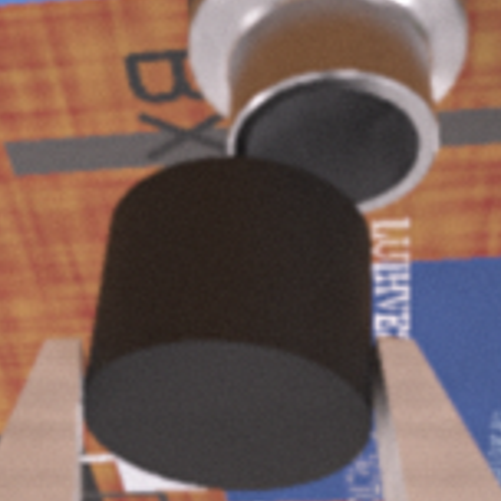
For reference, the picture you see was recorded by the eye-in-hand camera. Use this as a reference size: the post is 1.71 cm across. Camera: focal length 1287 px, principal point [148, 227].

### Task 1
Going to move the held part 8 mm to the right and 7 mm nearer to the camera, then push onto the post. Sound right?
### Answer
Not yet. Swing the held part's rear end 4° to the right, pivoting on its leading end. Then make that move, and slide it straight on.
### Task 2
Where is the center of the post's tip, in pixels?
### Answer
[333, 151]
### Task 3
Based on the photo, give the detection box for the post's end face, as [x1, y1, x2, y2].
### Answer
[229, 74, 439, 219]
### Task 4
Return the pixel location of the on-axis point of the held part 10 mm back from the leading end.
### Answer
[231, 338]
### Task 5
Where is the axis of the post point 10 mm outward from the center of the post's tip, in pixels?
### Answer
[338, 245]
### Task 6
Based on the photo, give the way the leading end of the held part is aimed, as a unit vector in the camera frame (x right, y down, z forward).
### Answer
[0.11, -0.78, 0.62]
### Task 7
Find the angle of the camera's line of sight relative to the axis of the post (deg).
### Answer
46°
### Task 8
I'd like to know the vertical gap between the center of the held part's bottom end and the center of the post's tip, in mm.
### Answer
3 mm
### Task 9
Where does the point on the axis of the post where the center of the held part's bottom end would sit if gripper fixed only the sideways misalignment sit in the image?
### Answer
[334, 179]
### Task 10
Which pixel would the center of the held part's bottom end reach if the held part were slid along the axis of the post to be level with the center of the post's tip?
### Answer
[239, 213]
